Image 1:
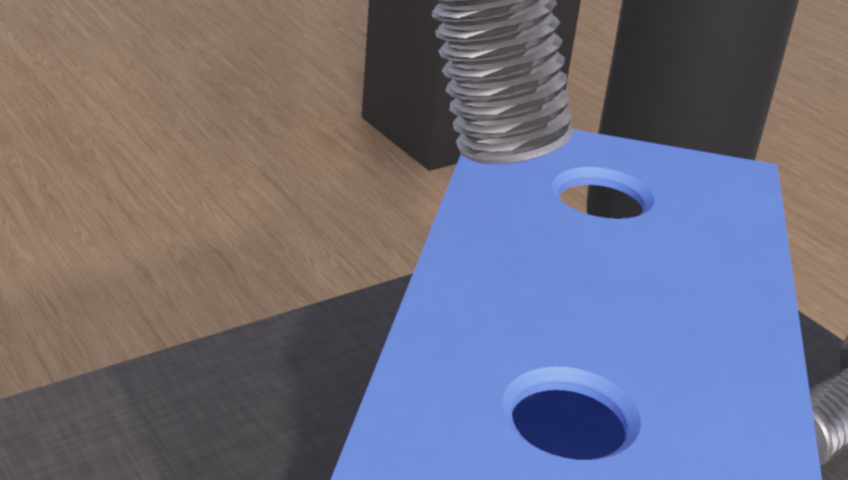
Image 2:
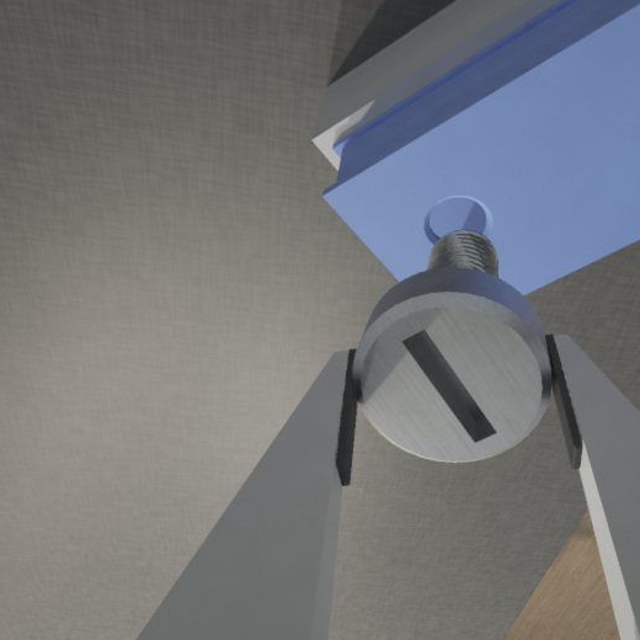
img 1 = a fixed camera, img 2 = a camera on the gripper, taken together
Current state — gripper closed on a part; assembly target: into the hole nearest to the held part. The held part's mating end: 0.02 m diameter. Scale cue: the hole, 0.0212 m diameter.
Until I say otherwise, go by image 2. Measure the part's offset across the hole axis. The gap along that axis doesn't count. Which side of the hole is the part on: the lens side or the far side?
the lens side

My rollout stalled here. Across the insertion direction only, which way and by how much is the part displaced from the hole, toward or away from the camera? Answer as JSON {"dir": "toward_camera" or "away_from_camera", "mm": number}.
{"dir": "toward_camera", "mm": 20}

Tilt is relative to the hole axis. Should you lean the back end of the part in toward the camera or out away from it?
away

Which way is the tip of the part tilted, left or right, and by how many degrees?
Right, 4.6 degrees

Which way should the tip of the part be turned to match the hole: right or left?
Left

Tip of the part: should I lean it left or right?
Left.
